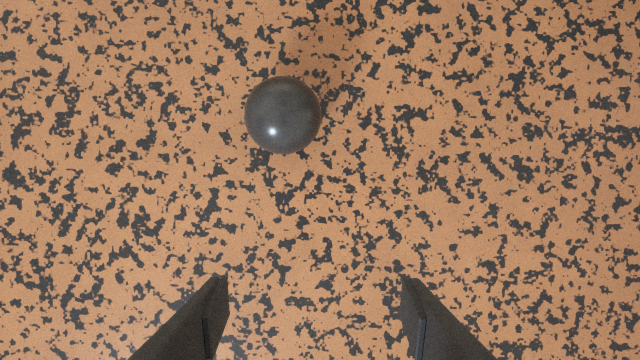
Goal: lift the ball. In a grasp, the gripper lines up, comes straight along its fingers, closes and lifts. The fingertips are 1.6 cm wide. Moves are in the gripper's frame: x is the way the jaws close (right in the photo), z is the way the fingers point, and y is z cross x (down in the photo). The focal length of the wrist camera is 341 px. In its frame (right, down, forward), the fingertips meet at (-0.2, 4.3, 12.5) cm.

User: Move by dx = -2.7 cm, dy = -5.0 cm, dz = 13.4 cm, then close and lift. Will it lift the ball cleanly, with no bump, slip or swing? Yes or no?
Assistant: Yes

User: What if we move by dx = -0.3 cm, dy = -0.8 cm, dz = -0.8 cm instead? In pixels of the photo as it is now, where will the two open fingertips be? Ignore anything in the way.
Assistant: (212, 288) and (399, 289)

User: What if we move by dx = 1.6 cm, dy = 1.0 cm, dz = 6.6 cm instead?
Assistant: (288, 239) and (400, 240)
